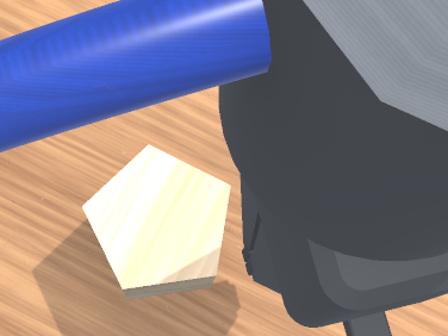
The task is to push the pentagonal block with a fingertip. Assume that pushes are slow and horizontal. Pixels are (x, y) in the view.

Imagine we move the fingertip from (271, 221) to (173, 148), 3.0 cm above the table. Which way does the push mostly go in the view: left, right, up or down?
left

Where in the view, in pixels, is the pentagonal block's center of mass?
(160, 229)

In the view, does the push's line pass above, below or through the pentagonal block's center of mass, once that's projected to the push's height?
Above it

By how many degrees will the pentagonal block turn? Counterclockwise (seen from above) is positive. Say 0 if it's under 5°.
46
